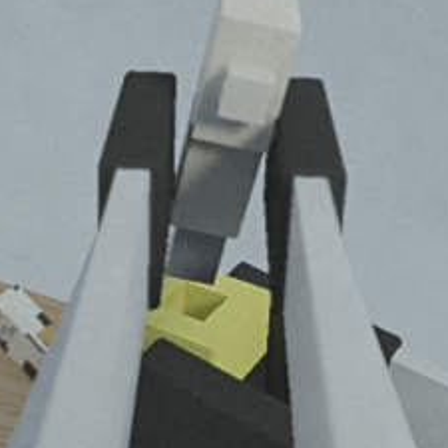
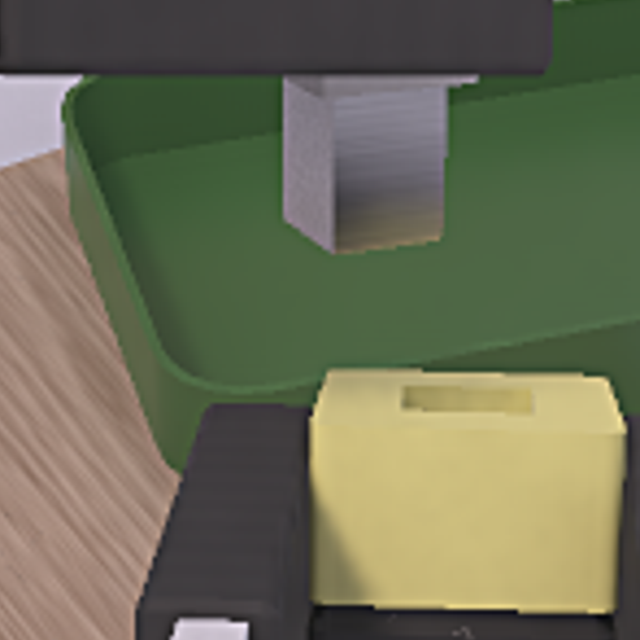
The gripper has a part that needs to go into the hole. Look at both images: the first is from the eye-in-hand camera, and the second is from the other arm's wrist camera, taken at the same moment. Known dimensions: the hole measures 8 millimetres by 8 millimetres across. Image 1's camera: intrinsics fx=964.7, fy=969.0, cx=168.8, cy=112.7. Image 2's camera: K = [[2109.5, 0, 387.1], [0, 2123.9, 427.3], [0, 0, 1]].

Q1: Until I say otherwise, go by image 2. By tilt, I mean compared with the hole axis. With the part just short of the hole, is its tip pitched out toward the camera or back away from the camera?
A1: Back away from the camera
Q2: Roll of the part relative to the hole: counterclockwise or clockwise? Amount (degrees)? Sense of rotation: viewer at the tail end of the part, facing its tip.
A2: 28° counterclockwise
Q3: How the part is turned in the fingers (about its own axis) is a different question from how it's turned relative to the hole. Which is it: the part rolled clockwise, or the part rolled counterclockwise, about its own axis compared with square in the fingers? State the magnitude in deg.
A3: 1° clockwise
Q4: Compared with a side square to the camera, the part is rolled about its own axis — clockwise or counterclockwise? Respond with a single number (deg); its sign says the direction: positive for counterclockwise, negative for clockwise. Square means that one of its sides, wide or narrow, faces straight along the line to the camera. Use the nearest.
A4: 26
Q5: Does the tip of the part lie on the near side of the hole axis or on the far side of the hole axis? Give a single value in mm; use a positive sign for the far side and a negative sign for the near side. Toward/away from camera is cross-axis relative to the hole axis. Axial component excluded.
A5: -3
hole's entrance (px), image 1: (193, 301)
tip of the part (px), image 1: (190, 266)
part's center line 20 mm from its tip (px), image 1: (221, 146)
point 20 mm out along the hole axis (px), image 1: (197, 182)
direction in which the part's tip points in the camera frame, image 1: [-0.20, 0.86, 0.47]
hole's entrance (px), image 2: (467, 399)
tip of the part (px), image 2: (361, 230)
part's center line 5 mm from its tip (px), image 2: (362, 147)
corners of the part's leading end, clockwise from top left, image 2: (282, 220), (389, 206), (442, 241), (332, 256)
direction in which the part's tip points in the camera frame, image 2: [-0.02, 0.92, 0.40]
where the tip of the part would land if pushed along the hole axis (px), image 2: (358, 405)
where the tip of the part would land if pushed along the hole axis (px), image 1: (188, 328)
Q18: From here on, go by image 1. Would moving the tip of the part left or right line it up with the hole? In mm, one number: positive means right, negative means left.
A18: 1
